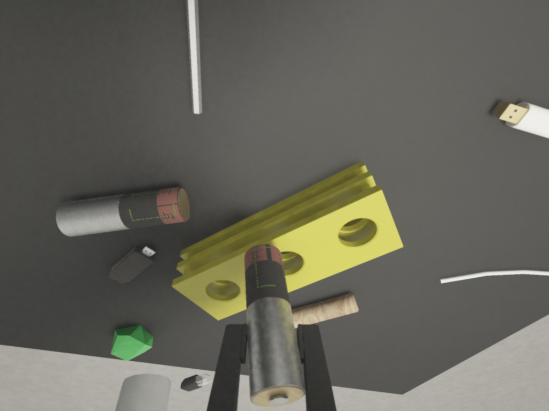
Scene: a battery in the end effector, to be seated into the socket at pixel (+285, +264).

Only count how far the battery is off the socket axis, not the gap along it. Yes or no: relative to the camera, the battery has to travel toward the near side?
No

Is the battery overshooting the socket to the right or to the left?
left

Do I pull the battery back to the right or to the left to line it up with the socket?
right

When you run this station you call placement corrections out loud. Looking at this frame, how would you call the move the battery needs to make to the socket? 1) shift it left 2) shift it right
2

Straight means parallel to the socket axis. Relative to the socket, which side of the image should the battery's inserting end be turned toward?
Right

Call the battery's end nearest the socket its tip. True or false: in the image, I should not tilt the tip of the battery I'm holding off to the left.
True
